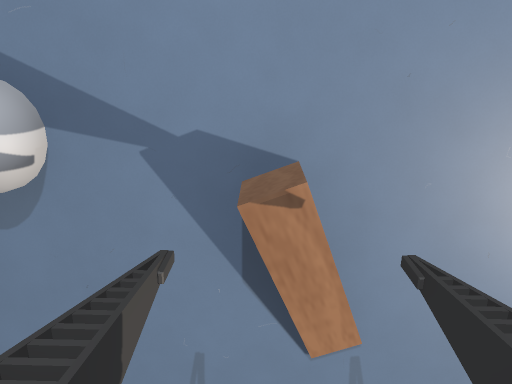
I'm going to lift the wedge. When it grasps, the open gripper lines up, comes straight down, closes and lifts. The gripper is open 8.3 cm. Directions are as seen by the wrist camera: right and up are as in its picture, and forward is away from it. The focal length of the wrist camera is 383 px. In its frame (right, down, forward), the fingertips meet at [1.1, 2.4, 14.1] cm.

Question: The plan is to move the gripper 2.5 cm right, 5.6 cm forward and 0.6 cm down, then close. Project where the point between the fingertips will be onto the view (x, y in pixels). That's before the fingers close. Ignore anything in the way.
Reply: [327, 251]

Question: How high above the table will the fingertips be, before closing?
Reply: 1.5 cm

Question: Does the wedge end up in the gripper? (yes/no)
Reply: yes
